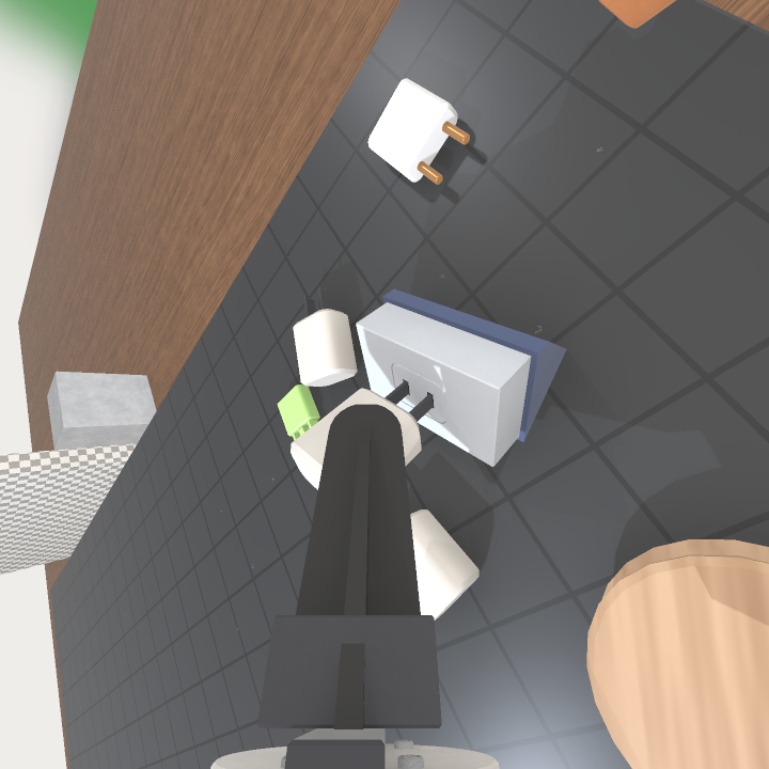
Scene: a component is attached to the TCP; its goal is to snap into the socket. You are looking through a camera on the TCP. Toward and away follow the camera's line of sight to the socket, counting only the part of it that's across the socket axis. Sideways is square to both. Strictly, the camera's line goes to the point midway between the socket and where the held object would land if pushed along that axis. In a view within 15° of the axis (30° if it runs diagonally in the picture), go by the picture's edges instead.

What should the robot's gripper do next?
Shift the component 2.1 mm further from the camera. Then push it straight in.

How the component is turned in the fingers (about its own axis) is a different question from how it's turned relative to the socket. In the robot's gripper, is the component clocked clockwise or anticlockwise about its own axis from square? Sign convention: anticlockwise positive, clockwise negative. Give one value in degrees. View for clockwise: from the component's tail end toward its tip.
11

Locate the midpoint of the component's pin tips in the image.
(419, 393)

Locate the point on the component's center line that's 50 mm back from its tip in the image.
(323, 478)

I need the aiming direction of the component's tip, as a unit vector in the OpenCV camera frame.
[0.69, -0.56, 0.46]

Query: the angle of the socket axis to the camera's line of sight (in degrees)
59°

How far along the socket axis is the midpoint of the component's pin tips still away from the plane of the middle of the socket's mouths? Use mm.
0.9 mm

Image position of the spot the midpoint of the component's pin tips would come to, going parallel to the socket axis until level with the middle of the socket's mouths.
(420, 392)

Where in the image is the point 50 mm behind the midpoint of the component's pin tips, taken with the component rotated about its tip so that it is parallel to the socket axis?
(323, 478)
